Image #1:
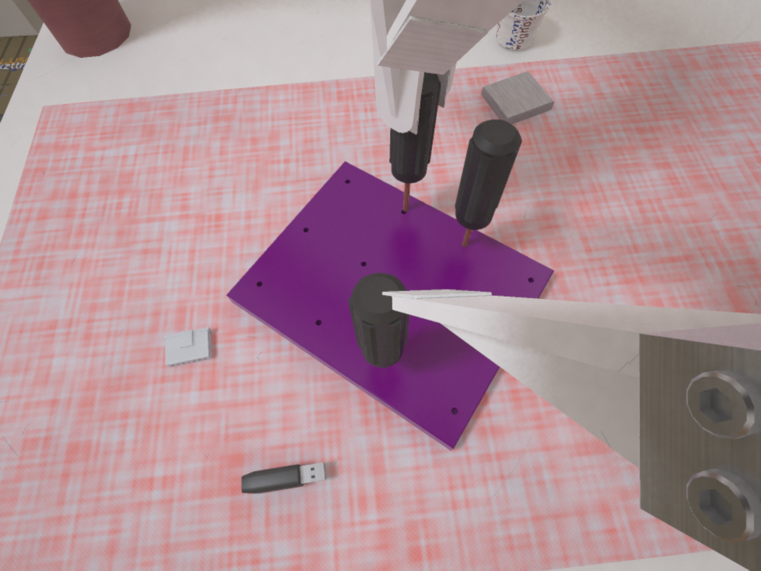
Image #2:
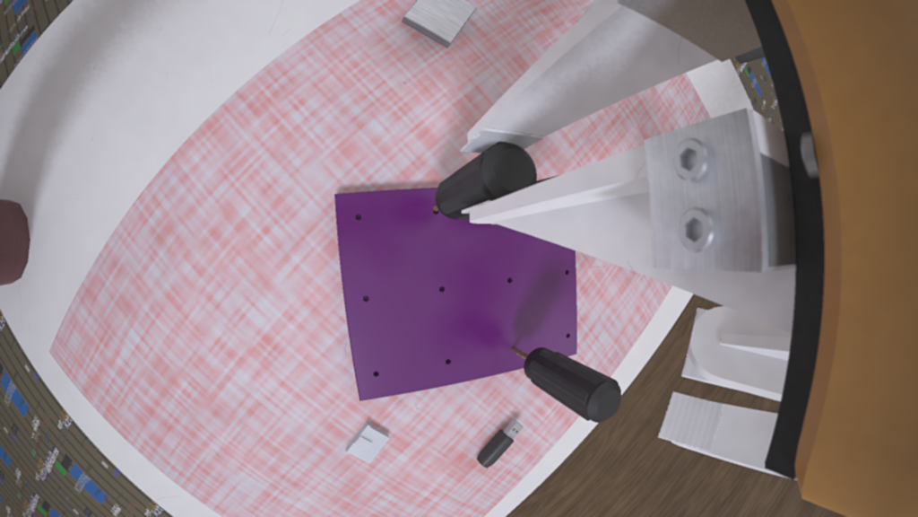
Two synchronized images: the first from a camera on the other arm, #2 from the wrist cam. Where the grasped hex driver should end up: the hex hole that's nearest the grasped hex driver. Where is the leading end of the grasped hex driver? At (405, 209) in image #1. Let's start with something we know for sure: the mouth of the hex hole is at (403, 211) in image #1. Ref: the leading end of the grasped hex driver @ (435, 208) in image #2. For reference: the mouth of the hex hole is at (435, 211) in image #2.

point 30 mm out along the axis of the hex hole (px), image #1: (405, 181)
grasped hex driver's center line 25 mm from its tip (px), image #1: (407, 183)
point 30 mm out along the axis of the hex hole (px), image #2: (452, 207)
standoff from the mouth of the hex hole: 0.2 mm
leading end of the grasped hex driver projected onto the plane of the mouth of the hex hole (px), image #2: (435, 208)
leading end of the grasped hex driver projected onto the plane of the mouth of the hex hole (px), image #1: (405, 209)
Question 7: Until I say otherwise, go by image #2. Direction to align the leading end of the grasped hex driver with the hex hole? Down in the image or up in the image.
down
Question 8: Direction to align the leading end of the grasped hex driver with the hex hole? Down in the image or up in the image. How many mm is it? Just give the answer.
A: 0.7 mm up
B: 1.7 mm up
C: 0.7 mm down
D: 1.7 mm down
D
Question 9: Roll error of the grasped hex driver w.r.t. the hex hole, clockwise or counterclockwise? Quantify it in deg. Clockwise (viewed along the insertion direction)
Unclear from this view: somewhere between 26° clockwise and 14° counterclockwise. A closer look or another angle would help.
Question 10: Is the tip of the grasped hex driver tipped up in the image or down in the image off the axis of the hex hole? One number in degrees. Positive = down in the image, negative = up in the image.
3
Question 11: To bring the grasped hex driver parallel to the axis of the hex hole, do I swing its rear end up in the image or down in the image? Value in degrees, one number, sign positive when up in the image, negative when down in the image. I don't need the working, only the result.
-3
